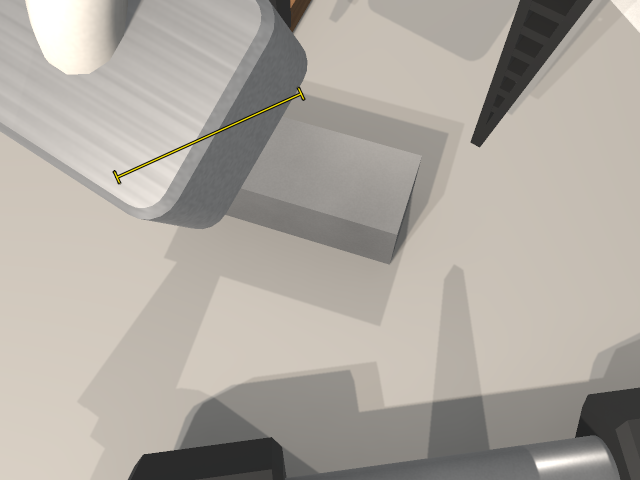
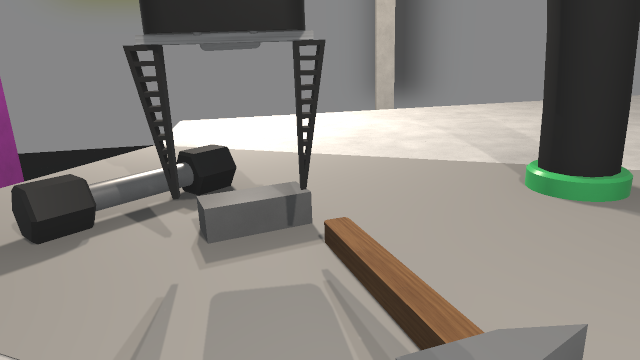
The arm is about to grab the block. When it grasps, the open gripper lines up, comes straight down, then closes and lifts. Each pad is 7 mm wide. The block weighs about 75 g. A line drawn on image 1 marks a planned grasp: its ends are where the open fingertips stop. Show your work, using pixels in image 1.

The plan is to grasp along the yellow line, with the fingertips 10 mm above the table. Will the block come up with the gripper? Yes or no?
Open fingertips: (116, 177) and (301, 93)
Way in: clear.
The fingers overlap it by 17 mm from their tips.
They meet a corner or a slope.
That's too steep for friction to hold.
Answer: No
